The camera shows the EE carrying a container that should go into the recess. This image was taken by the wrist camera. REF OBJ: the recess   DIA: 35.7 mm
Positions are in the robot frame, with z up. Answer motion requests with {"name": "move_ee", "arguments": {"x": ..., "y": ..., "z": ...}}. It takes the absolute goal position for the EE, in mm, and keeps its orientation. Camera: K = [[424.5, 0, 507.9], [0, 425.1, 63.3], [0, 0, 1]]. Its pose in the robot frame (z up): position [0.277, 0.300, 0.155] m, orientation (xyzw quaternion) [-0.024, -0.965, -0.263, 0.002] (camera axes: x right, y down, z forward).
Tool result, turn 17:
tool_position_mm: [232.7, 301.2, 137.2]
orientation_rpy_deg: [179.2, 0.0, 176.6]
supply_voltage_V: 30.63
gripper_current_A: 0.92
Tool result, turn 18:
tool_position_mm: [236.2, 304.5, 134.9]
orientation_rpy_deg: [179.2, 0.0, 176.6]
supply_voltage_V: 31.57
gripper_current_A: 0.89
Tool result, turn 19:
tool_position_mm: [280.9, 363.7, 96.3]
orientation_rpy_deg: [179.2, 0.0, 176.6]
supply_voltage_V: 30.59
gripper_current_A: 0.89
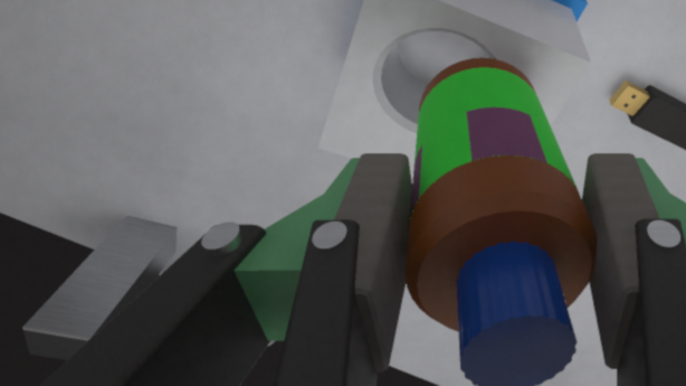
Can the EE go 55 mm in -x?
{"name": "move_ee", "arguments": {"x": 225.9, "y": 363.7, "z": 96.3}}
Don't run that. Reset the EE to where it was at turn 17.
{"name": "move_ee", "arguments": {"x": 232.7, "y": 301.2, "z": 137.2}}
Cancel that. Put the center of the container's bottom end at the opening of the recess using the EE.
{"name": "move_ee", "arguments": {"x": 293.4, "y": 364.3, "z": 83.9}}
